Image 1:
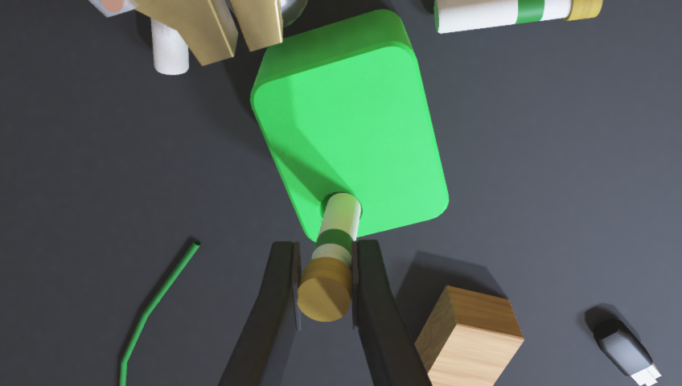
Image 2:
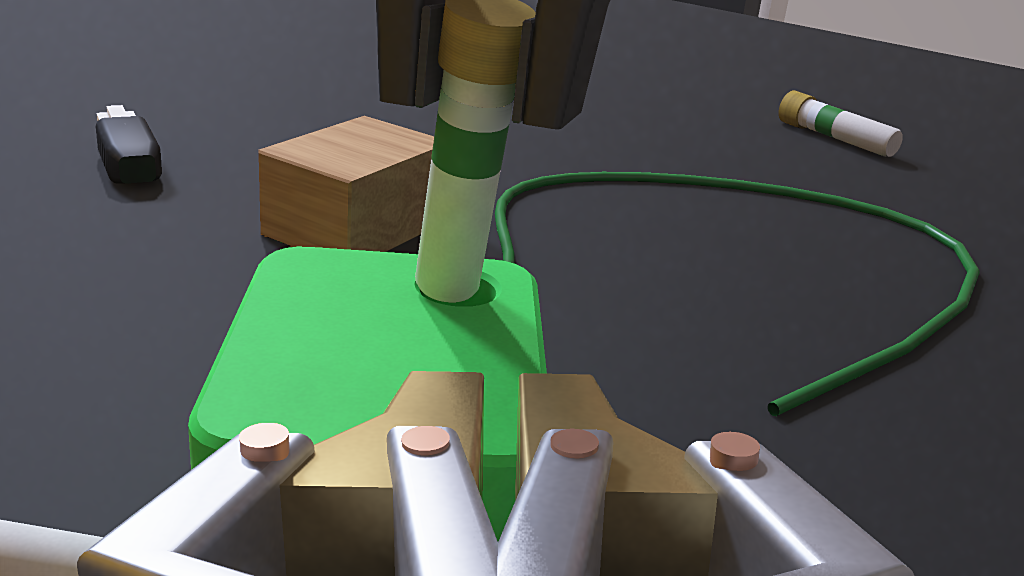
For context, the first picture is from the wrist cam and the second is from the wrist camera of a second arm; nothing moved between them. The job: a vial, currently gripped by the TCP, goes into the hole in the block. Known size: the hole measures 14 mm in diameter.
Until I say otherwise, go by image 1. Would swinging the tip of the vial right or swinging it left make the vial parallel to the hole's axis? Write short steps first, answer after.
Tip at [343, 206]
50 mm back along its center line: [324, 295]
If it were straight, that would be at [346, 313]
The difference has a component of 21.7 px left
At about 3.86 px/mm, that's 21.7 / 3.86 = 5.6 mm
Its rear end leans asin(5.6 / 50) = 6° that way, so its tip points right
=> left
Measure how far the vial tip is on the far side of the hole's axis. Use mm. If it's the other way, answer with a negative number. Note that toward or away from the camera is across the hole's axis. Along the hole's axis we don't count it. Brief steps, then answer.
Image 1: tip at [343, 206], hole at [339, 211]
Image 2: tip at [446, 284], hole at [458, 285]
Let g be the gap along the axis, d the offset away from image 1's camera, and s the offset to the right in image 1
s ≈ 1.5 mm
In image 1 it looks -1.4 mm out along the axis: 0.57 g + 0.82 d - 0.01 s = -1.4
In image 2 it looks 0.0 mm out along the axis: 0.89 g + 0.44 d + 0.12 s = 0.0
Solving: g = 1.0 mm, d = -2.4 mm
=> -2.4
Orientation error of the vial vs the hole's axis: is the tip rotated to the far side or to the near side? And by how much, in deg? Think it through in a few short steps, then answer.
Tip at [343, 206]
50 mm back along its center line: [324, 295]
If it were straight, that would be at [346, 313]
The difference has a component of 16.4 px to the near side
At about 2.82 px/mm, that's 16.4 / 2.82 = 5.8 mm
Its rear end leans asin(5.8 / 50) = 7° that way, so its tip points to the far side
=> far side, 7 degrees
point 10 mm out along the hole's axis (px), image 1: [339, 228]
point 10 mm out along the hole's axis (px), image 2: [462, 236]
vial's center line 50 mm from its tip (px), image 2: [489, 19]
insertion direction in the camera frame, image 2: [-0.09, 0.89, 0.45]
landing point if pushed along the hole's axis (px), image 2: [446, 289]
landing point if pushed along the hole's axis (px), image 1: [343, 205]
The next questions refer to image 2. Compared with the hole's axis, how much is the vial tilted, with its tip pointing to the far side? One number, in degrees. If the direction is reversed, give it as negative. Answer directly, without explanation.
8
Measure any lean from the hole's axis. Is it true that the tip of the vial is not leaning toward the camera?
Yes
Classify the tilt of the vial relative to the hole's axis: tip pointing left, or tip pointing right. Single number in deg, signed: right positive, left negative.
-4
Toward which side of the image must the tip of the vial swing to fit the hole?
Right
